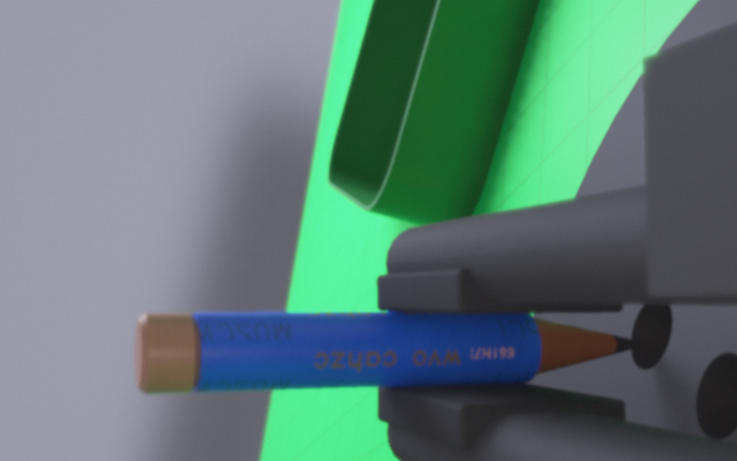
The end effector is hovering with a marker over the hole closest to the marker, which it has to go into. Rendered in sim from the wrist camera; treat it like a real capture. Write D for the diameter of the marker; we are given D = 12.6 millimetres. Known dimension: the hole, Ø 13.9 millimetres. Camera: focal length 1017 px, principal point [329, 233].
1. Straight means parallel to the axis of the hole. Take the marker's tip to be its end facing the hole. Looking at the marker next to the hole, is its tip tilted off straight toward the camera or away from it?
Its tip is tilted off away from the camera.

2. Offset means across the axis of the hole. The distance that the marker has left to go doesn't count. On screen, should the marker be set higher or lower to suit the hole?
higher

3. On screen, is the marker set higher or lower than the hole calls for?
lower

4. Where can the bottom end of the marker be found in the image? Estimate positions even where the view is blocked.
[638, 344]

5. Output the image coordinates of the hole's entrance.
[651, 332]

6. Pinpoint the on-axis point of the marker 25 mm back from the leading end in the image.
[512, 346]

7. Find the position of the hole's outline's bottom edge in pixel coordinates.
[641, 369]

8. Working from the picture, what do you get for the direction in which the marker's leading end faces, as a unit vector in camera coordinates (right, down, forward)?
[0.96, 0.01, 0.28]

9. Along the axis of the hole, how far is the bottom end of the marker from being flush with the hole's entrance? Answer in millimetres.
1.6 mm

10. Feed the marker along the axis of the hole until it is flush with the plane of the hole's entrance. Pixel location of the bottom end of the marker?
[646, 346]

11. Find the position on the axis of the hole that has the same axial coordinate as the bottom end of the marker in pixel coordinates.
[642, 330]

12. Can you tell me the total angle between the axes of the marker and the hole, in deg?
14.7
